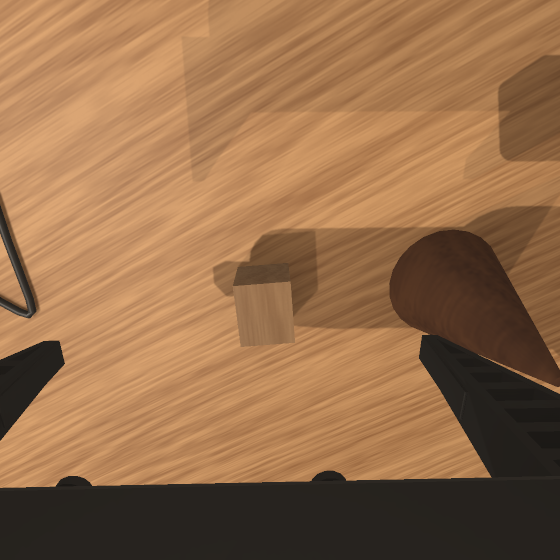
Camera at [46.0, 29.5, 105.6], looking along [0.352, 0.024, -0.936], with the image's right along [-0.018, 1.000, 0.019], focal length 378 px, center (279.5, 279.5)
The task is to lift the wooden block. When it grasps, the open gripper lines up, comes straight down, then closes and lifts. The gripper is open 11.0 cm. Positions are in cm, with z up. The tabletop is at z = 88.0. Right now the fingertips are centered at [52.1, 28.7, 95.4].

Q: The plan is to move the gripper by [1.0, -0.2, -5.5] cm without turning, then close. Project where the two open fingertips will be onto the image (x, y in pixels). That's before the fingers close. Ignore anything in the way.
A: [126, 307] and [368, 303]

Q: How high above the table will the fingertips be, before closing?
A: 1.8 cm

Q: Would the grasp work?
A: Yes.
